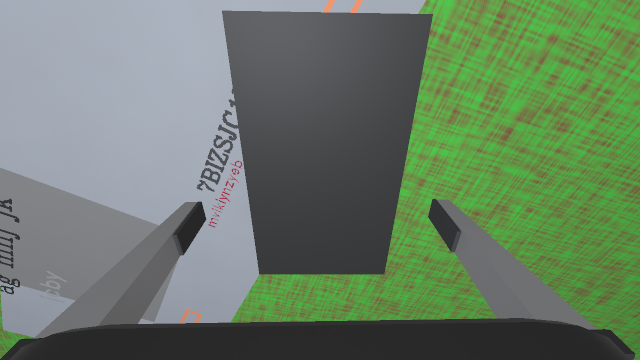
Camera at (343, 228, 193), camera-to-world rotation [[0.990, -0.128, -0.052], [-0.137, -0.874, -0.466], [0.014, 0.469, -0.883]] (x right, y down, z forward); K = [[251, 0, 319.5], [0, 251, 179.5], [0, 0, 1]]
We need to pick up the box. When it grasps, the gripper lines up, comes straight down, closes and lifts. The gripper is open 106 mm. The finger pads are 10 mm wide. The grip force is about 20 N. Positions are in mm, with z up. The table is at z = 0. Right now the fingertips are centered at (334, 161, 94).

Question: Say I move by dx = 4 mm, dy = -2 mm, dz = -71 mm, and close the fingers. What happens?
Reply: It's held firmly, and lifts cleanly.

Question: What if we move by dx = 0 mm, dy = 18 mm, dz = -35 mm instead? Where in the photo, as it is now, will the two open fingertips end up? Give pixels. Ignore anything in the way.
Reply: (217, 147) and (407, 146)

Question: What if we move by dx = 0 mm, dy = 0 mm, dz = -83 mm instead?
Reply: (247, 147) and (386, 146)
